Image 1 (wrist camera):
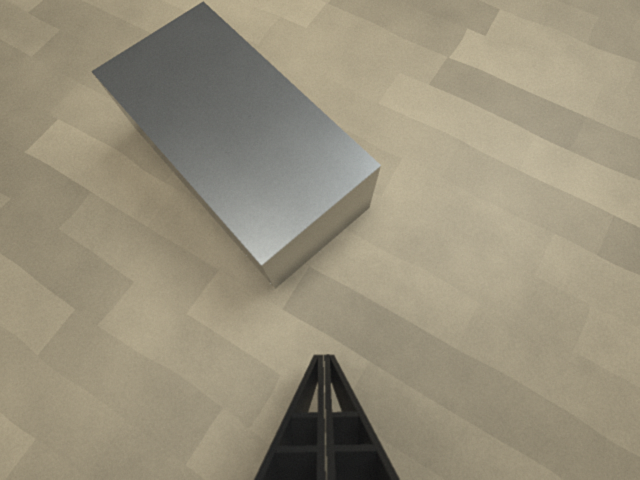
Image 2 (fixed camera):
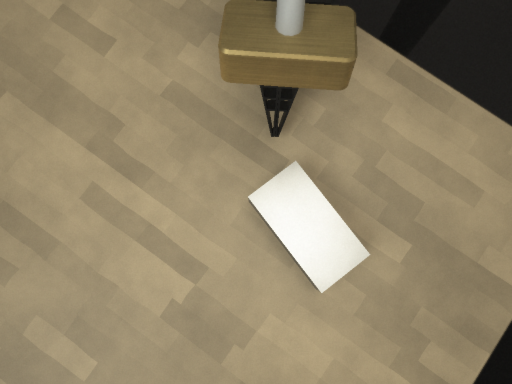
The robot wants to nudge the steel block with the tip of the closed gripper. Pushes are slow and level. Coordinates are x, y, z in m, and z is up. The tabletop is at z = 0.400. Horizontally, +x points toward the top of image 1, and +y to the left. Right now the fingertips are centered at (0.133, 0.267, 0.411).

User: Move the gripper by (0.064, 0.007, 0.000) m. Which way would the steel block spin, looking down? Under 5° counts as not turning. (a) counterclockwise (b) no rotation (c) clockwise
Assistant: a
